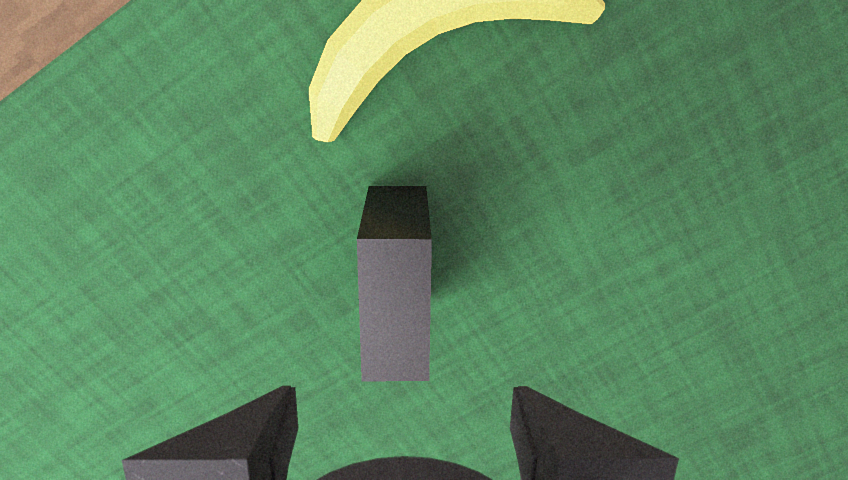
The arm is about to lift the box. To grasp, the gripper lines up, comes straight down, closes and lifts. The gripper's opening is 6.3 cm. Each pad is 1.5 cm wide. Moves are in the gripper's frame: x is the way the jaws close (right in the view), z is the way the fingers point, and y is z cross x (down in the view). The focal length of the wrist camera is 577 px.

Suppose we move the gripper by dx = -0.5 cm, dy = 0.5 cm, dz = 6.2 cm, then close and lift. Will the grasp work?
No.

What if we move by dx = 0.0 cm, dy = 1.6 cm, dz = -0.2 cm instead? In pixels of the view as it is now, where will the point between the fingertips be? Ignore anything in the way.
(404, 454)

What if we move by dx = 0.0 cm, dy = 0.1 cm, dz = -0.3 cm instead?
(404, 417)

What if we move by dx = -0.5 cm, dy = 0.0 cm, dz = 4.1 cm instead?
(392, 334)

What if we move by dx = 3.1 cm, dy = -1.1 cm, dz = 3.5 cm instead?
(494, 315)

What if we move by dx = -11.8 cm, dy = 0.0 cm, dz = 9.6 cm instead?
(138, 269)
